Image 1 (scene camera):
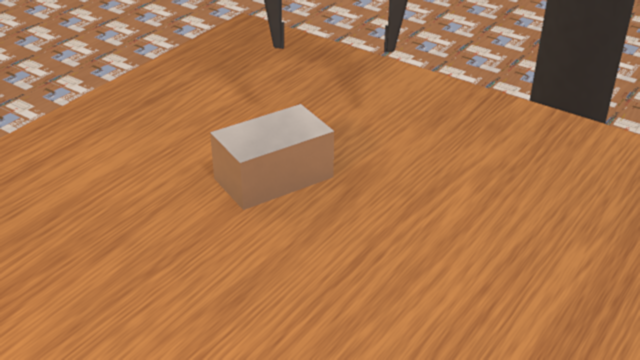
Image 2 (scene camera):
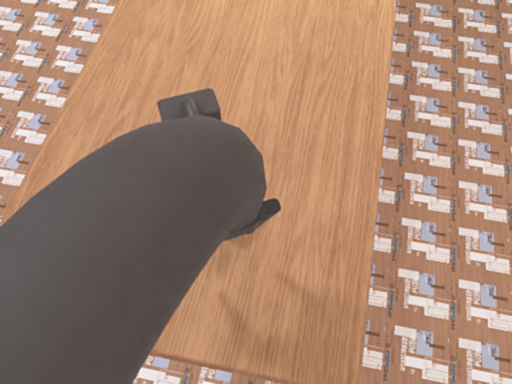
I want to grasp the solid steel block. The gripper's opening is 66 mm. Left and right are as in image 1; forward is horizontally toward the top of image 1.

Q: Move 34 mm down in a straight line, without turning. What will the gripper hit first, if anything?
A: Nothing
